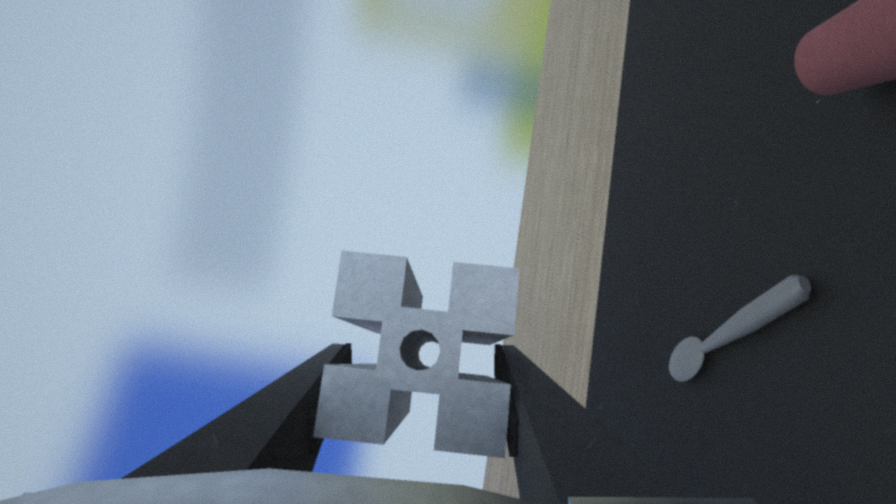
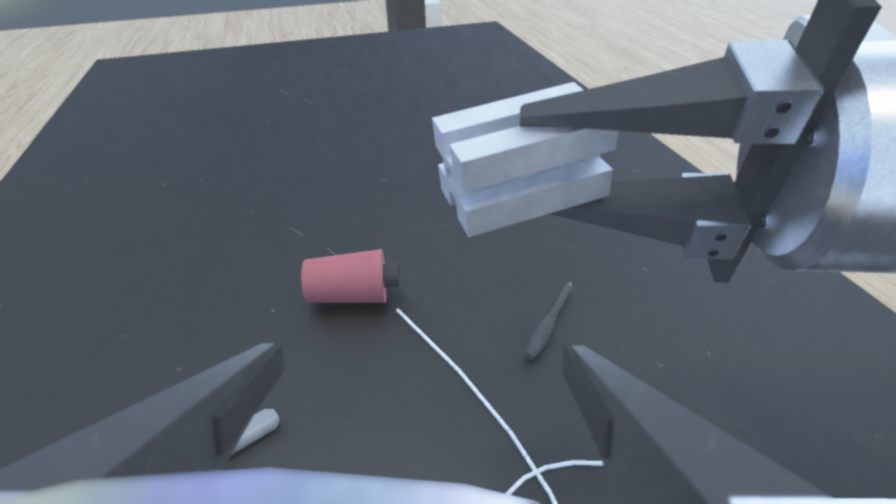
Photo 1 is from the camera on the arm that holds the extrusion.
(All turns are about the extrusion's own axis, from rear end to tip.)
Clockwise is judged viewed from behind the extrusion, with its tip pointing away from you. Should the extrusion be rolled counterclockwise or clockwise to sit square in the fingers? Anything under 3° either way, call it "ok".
counterclockwise
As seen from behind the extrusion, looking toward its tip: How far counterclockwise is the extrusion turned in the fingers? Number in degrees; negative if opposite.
-5.6
